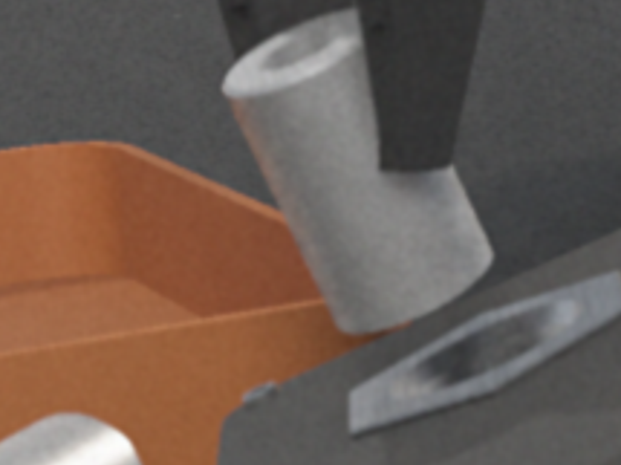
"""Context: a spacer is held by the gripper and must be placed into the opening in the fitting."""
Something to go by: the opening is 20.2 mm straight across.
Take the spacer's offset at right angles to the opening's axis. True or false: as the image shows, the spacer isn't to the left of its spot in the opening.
False

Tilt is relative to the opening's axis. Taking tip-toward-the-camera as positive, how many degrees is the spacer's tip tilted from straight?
-8.5 degrees

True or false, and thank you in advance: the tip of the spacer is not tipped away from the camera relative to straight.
False
